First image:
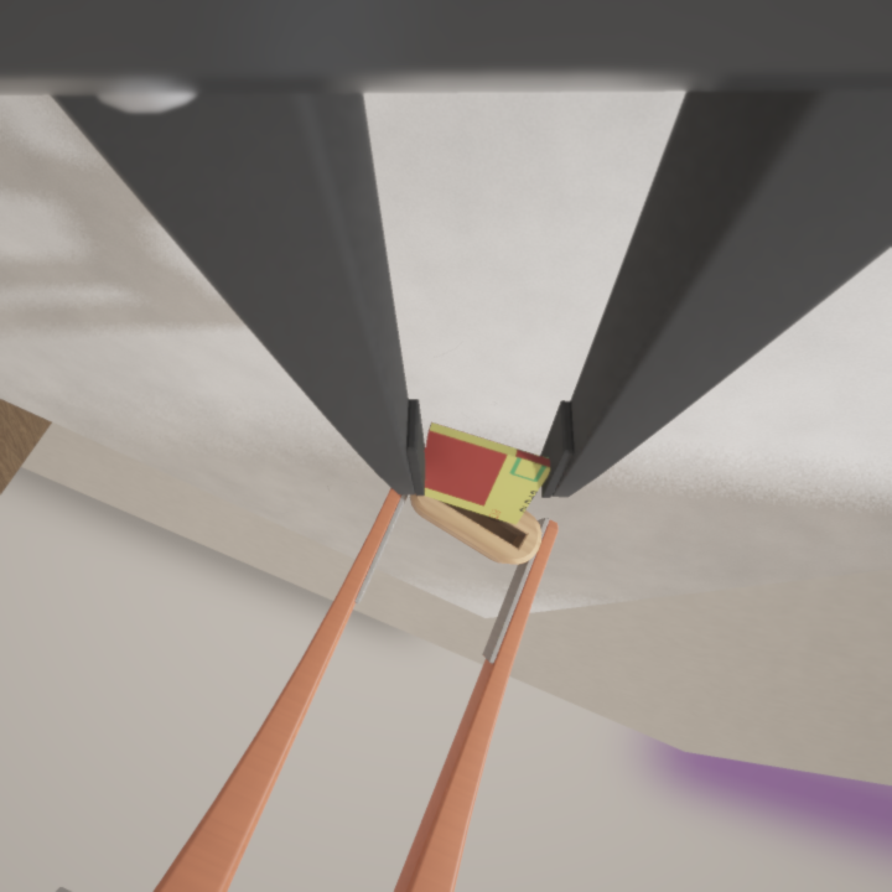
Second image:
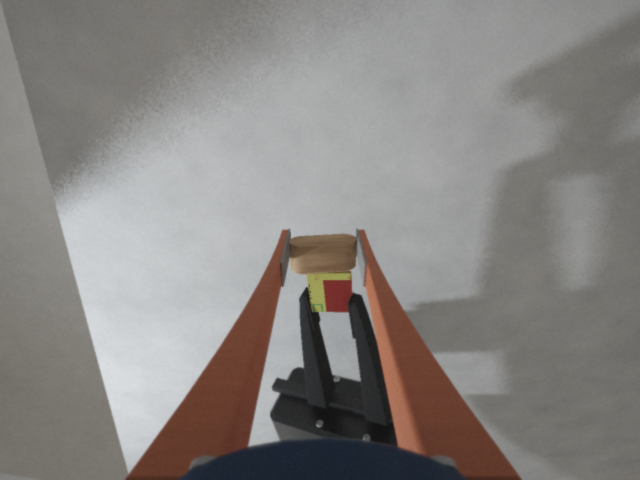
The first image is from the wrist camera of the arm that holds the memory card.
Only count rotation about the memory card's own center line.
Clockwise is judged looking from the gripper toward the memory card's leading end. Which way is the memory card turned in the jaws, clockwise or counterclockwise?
Clockwise

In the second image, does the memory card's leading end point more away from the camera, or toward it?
Toward
